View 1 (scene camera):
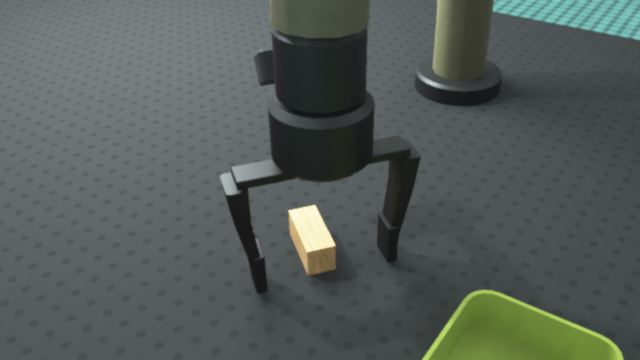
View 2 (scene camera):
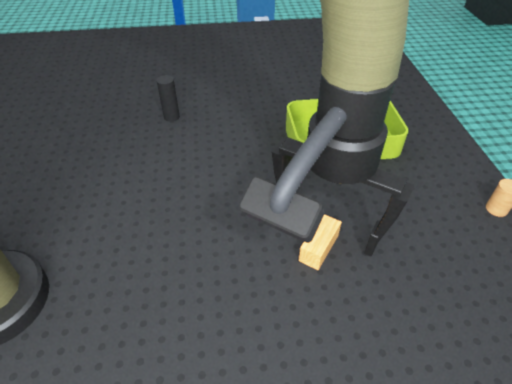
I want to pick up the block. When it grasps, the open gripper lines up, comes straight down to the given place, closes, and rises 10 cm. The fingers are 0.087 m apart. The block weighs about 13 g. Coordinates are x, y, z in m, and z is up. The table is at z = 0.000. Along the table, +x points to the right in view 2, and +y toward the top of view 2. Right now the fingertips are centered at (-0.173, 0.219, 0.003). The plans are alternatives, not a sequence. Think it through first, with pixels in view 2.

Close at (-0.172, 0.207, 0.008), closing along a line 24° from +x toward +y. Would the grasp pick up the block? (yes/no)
Open fingertips: (291, 250) and (365, 222)
Their height above the table: 0.008 m
Way in: clear.
The fingers overlap it by 0.014 m from their tips.
Width at the pads: 0.041 m
Once gripped, the pads press on it head-on.
Weight: about 13 g
Center of mass: (320, 241), 0.005 m horizontally from the middle of where it's gripped
The pads can hold that.
Answer: yes

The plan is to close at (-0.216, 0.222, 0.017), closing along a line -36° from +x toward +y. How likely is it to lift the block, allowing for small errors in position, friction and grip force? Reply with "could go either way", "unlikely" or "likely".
Open fingertips: (251, 200) and (323, 238)
Their height above the table: 0.017 m
Way in: a finger hits the block at (320, 243).
Answer: unlikely
